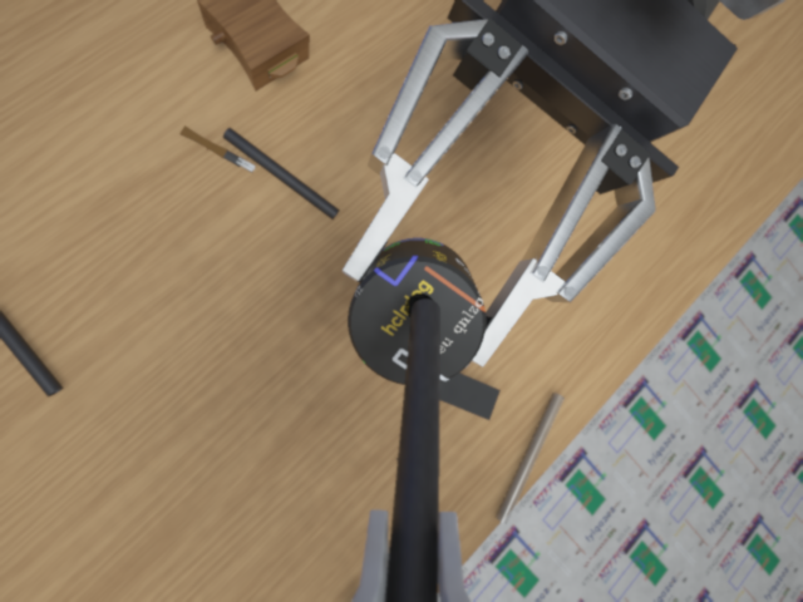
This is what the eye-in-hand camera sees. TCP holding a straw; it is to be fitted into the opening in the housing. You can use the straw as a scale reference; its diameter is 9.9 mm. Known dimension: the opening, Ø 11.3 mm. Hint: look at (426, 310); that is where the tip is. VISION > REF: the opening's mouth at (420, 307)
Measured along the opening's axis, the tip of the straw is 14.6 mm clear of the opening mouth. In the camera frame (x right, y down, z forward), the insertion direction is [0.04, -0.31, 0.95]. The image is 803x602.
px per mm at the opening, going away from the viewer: 2.5
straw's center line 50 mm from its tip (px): (419, 432)

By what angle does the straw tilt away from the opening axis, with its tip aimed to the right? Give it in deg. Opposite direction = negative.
3
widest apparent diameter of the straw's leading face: 29 px
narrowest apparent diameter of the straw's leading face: 23 px

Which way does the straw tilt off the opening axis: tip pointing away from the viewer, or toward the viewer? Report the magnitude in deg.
toward, 18 degrees

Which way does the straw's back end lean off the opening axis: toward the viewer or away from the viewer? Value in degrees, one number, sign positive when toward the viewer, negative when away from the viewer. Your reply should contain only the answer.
-18
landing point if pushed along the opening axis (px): (425, 297)
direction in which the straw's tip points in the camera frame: [0.08, -0.59, 0.80]

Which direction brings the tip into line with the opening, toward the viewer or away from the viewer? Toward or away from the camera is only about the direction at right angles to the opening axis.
away

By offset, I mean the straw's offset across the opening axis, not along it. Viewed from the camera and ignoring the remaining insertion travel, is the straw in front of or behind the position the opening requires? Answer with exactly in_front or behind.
in_front
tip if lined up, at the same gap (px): (420, 320)
